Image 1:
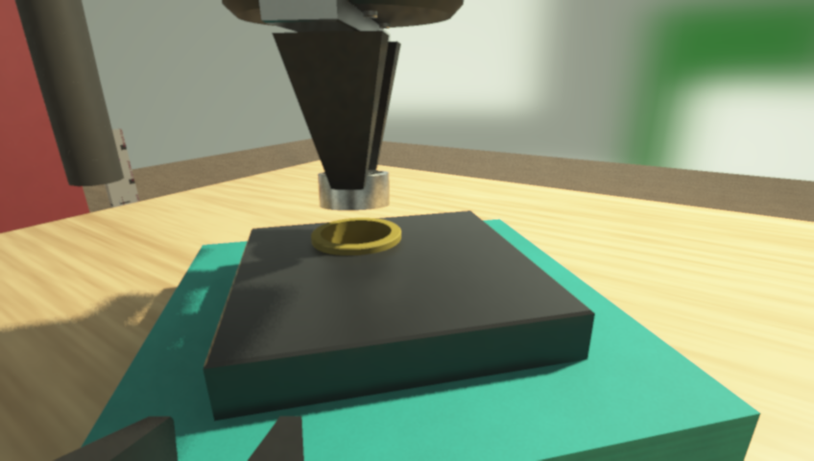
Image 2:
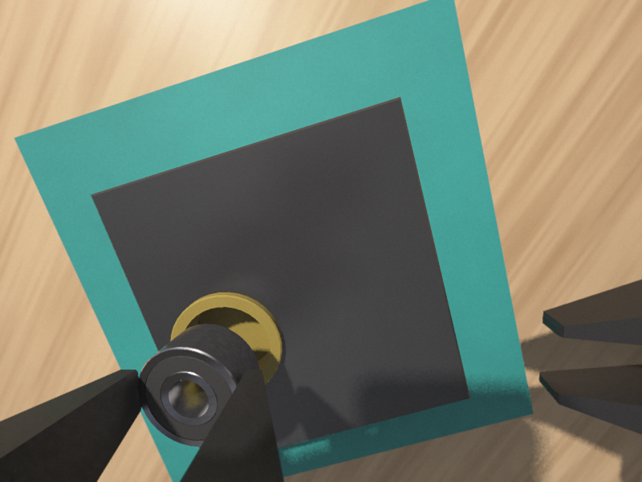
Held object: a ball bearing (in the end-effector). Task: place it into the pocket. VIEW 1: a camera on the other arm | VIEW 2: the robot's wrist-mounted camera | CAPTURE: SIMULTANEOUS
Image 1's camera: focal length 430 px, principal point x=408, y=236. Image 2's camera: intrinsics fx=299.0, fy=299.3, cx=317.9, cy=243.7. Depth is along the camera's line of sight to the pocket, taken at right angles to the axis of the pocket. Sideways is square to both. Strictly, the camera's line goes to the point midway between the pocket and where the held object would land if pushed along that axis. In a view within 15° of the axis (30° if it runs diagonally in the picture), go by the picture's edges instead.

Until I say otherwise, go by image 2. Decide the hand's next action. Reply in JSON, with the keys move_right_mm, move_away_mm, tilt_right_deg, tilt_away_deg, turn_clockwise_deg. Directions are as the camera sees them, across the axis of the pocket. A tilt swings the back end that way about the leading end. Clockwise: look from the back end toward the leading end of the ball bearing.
{"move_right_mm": 0.2, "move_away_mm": -0.1, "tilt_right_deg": 6, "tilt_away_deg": -4, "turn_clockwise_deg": 0}

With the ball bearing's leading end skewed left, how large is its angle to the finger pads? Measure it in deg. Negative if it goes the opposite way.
-7.7
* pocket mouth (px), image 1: x=356, y=231
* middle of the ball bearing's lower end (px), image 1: x=355, y=204
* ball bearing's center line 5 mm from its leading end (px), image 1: x=354, y=191
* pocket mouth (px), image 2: x=225, y=348
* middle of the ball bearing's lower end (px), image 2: x=213, y=368
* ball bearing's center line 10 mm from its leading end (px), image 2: x=193, y=393
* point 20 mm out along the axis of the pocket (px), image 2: x=200, y=391
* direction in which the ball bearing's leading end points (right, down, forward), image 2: [0.13, -0.19, 0.97]
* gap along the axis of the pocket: 10.5 mm
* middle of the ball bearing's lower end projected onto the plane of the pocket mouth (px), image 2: x=224, y=348
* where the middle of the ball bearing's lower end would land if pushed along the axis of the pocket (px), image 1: x=356, y=231
